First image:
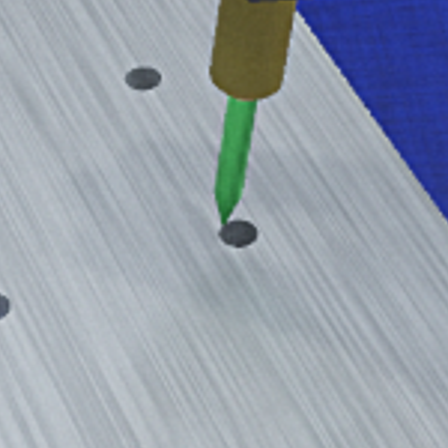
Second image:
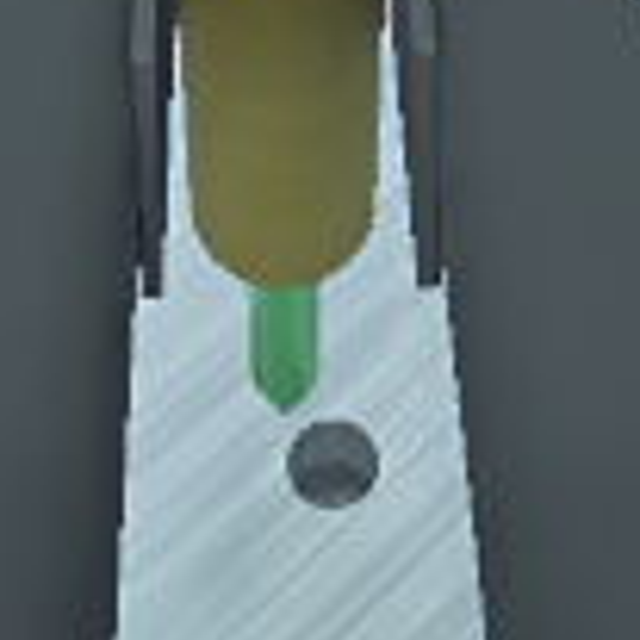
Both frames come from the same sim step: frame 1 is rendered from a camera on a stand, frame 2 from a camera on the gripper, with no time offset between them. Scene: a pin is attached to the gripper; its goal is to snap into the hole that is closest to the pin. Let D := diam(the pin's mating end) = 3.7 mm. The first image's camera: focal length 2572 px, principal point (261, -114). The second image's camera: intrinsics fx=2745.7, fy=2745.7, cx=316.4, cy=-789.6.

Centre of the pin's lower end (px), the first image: (223, 223)
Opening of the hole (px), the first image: (238, 233)
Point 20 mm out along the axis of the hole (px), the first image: (239, 111)
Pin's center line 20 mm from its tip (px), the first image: (241, 103)
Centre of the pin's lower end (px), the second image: (285, 410)
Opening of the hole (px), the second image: (332, 463)
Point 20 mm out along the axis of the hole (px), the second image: (330, 257)
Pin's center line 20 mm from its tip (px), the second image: (283, 241)
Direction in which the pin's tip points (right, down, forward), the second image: [0.00, 0.71, 0.70]
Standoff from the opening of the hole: 3.5 mm
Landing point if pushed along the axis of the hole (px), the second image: (286, 444)
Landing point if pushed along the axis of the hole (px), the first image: (223, 244)
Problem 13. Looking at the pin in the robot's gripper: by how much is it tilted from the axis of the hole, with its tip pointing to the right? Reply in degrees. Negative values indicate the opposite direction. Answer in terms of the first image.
-6.4
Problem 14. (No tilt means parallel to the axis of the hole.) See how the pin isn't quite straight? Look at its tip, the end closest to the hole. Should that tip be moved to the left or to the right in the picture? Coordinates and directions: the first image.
Right
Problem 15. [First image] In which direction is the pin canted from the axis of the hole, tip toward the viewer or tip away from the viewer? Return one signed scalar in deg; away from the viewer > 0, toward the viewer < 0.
1.6
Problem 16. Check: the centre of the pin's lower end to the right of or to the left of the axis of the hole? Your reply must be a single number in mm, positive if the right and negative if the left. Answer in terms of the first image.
-1.9
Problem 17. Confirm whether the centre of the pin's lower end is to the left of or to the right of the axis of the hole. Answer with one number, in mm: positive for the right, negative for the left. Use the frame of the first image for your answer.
-1.9
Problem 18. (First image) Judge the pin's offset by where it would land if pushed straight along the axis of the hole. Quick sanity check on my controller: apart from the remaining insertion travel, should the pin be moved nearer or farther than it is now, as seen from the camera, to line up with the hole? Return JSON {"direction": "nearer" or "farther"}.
{"direction": "farther"}
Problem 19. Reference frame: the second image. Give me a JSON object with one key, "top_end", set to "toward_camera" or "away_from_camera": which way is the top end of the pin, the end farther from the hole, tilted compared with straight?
{"top_end": "toward_camera"}
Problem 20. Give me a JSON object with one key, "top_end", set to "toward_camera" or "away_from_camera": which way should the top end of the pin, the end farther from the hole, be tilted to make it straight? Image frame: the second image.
{"top_end": "away_from_camera"}
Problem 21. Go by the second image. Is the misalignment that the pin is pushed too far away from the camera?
Yes
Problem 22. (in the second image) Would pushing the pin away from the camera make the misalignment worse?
Yes
